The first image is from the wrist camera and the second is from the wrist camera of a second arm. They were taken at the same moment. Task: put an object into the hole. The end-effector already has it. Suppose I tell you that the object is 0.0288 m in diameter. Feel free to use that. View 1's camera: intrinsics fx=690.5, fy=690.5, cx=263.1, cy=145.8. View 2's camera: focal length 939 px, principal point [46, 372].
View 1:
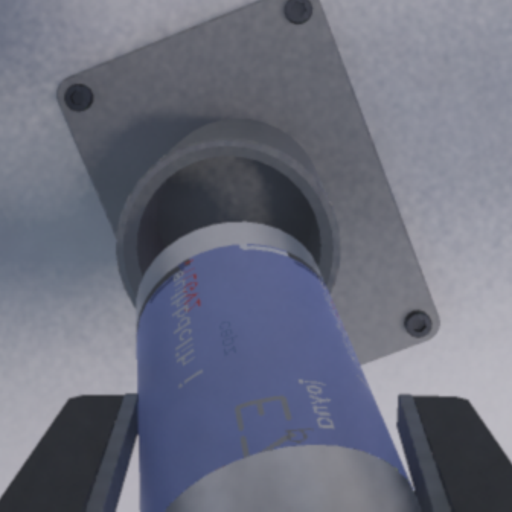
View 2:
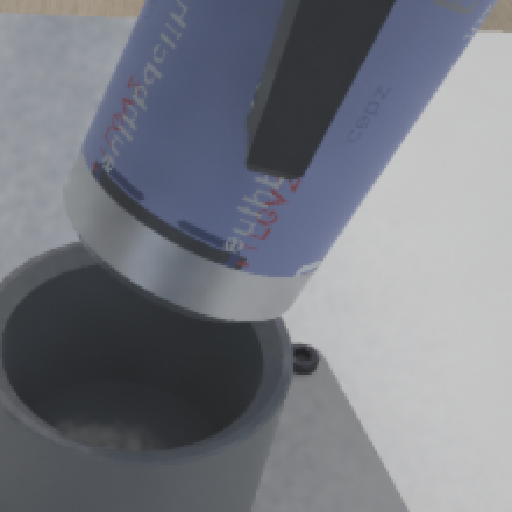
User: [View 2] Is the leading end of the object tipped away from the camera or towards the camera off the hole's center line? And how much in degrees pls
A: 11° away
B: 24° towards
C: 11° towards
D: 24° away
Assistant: C
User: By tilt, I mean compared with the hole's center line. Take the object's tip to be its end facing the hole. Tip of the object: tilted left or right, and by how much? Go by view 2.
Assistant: Left by 18°
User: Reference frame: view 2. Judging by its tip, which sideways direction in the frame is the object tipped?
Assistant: Left
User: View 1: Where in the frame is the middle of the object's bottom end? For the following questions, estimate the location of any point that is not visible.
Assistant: [229, 294]
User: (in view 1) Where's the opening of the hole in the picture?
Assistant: [228, 250]
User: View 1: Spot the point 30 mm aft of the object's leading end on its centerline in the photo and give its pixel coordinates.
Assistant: [263, 450]
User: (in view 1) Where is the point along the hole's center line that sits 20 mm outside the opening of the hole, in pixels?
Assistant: [220, 287]
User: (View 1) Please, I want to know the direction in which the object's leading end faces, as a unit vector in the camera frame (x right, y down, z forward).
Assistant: [-0.18, -0.42, 0.89]
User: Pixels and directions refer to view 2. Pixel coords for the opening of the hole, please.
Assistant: [133, 336]
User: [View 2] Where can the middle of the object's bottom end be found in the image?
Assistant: [173, 251]
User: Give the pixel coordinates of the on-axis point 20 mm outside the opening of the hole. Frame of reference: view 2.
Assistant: [149, 206]
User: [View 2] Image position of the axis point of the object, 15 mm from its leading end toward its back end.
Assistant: [236, 136]
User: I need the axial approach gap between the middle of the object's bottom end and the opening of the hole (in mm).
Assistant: 13.5 mm
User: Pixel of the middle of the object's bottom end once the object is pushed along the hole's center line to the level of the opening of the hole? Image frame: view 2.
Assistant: [160, 335]
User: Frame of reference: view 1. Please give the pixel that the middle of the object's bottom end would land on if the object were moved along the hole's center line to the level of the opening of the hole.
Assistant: [233, 269]
